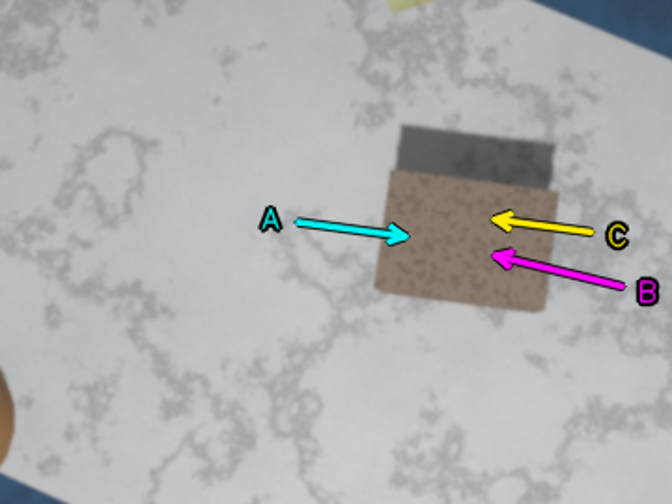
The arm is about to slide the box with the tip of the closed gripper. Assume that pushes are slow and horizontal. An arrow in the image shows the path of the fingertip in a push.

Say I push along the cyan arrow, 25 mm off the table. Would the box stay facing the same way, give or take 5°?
Yes

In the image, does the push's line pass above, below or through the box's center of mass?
Through it

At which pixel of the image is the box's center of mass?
[465, 245]

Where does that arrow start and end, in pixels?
From [298, 222] to [405, 236]
